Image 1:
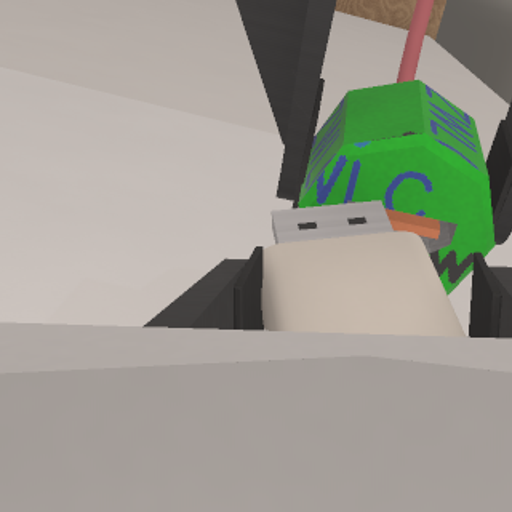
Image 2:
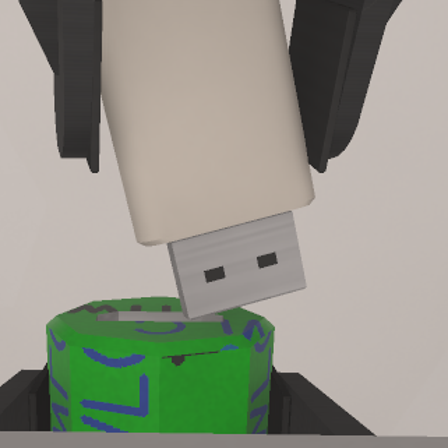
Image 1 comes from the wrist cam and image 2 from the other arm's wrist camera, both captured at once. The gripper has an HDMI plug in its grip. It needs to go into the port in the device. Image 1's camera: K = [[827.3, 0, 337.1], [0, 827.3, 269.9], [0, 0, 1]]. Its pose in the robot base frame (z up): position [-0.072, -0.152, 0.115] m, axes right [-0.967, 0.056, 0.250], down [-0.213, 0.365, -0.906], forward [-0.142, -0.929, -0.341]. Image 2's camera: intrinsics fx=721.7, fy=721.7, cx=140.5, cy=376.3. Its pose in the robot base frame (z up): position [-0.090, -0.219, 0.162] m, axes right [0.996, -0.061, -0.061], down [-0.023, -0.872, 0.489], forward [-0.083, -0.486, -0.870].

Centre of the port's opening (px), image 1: [397, 229]
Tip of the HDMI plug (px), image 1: [326, 219]
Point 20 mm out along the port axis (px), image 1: [400, 318]
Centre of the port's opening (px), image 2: [160, 316]
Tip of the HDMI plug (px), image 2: [242, 302]
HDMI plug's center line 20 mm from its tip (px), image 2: [204, 124]
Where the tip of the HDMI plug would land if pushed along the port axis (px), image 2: [242, 317]
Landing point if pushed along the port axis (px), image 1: [327, 212]

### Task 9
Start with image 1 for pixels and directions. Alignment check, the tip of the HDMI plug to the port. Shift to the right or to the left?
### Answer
Right

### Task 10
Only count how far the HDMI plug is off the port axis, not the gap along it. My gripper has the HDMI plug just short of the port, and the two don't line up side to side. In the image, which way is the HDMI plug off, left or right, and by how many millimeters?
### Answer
Left, 9.3 mm

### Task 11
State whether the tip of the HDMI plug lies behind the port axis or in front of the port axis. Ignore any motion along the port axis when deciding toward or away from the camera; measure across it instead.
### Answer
In front

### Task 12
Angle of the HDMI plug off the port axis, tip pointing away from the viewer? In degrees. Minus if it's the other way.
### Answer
-6

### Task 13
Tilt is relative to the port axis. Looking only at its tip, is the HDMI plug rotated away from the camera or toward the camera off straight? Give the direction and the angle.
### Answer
Toward the camera, 6°

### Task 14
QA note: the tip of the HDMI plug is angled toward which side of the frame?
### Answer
Left

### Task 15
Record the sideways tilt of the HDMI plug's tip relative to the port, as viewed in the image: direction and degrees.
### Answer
Left, 13°

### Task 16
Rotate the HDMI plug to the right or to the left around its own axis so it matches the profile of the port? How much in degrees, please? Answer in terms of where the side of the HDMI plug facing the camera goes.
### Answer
12° right

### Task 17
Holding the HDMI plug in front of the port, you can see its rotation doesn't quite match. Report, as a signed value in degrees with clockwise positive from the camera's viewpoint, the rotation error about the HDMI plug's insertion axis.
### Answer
-12 degrees
